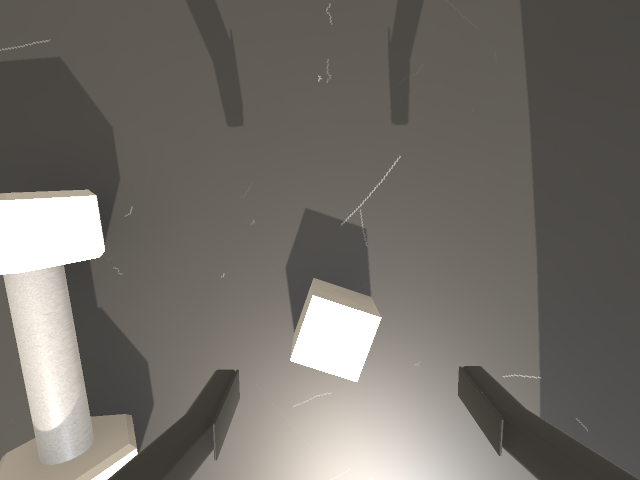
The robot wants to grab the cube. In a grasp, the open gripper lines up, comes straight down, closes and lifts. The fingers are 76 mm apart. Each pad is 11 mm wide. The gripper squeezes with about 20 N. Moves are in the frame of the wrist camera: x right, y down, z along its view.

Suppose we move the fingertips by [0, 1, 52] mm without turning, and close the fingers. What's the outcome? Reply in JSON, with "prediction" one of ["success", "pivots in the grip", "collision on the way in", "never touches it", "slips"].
{"prediction": "never touches it"}

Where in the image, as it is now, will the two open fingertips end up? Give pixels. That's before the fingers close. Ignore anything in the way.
[261, 344] and [417, 341]
